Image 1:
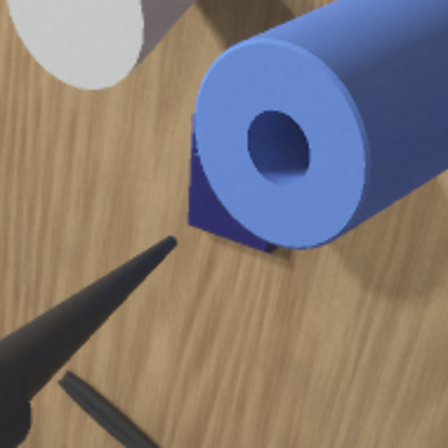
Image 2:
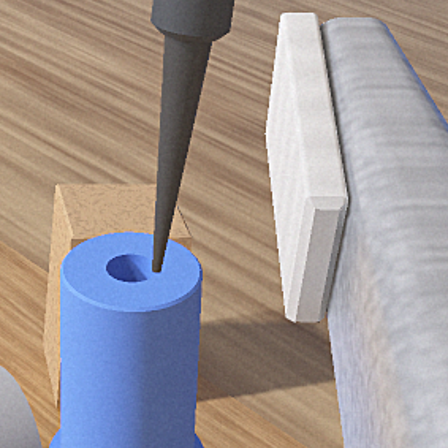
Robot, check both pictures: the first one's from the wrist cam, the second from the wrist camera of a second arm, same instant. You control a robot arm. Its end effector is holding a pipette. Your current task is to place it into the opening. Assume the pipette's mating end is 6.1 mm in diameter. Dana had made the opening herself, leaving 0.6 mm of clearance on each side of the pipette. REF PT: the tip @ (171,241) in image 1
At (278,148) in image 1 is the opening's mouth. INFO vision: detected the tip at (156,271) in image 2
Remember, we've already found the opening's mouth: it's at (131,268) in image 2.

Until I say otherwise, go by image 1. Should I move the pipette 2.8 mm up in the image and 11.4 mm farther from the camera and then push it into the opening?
Not yet. That move goes the wrong way. Swing the pipette's tail end 6° up in the image and 6° farther from the camera, pivoting on its tip. Move the pipette 2.8 mm up in the image and 11.4 mm closer to the camera. Then push it straight in.
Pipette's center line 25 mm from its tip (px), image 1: (35,352)
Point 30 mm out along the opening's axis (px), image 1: (77,254)
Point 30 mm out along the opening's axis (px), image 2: (135,73)
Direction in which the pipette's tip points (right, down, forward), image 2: [-0.11, 0.95, 0.31]
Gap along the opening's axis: 7.0 mm
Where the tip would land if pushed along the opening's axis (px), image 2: (154,315)
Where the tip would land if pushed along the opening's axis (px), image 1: (213,218)
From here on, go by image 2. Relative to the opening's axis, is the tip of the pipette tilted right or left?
Left
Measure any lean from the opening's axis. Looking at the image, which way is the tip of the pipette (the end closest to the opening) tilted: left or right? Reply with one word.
left
